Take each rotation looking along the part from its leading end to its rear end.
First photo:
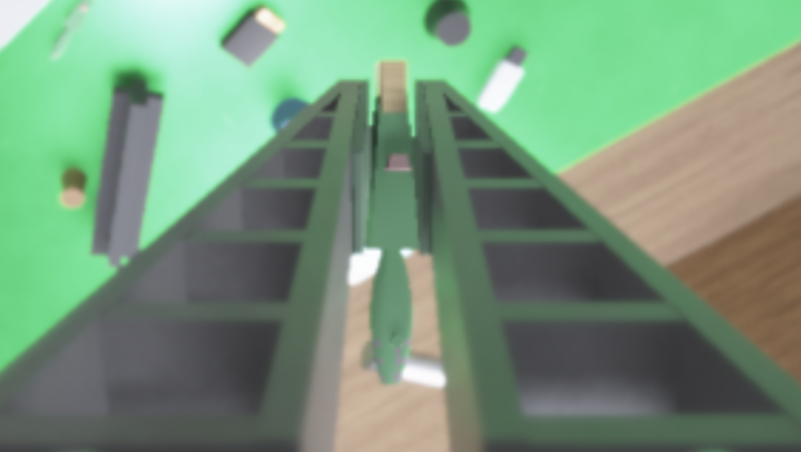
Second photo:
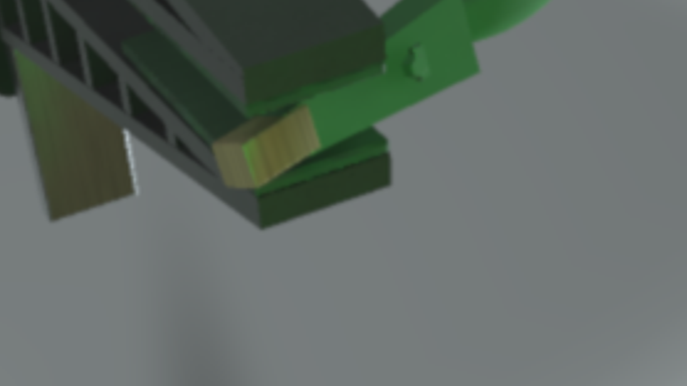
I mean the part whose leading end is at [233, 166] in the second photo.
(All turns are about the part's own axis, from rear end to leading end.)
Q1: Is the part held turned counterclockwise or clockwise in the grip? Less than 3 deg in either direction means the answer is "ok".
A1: Counterclockwise
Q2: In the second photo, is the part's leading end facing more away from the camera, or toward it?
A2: Toward
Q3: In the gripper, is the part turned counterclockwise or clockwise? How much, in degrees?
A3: 17 deg counterclockwise
